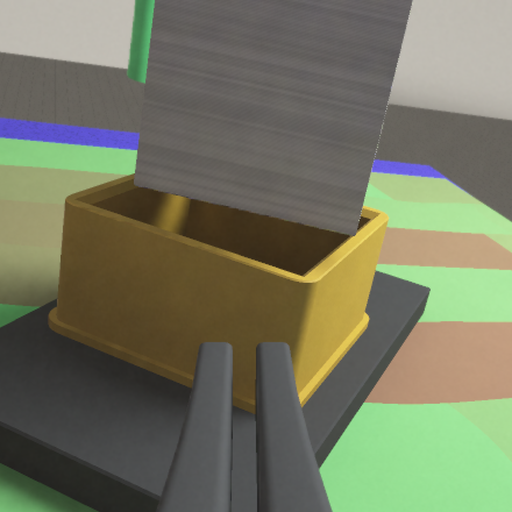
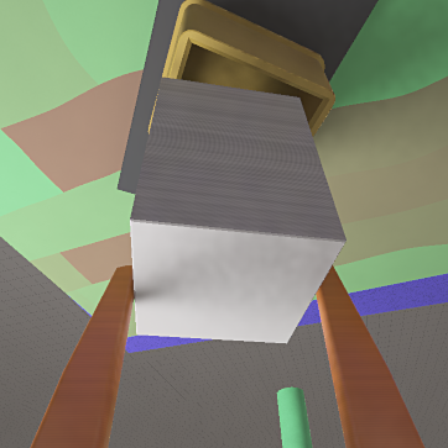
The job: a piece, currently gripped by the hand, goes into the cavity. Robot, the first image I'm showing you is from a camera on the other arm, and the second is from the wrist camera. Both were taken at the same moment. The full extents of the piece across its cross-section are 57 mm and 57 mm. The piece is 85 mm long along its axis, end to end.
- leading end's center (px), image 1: (263, 182)
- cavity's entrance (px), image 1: (239, 206)
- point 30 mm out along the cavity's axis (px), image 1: (257, 101)
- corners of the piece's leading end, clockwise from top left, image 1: (133, 185), (193, 140), (369, 179), (355, 237)
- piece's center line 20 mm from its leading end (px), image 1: (276, 112)
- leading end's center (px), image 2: (222, 148)
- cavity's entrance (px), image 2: (233, 137)
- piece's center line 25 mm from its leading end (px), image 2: (222, 181)
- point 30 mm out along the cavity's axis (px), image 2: (235, 174)
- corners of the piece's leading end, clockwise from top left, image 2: (161, 76), (299, 97), (267, 202), (159, 190)
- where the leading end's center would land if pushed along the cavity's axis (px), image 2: (221, 139)
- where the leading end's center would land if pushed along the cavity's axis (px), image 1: (258, 209)

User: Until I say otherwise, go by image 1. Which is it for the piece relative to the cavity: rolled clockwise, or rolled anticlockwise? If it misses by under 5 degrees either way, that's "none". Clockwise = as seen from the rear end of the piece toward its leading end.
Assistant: anticlockwise

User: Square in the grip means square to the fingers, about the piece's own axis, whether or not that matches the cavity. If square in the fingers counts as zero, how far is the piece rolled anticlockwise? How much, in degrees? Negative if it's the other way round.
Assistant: -9

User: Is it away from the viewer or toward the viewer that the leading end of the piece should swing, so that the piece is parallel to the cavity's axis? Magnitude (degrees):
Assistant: 0 degrees
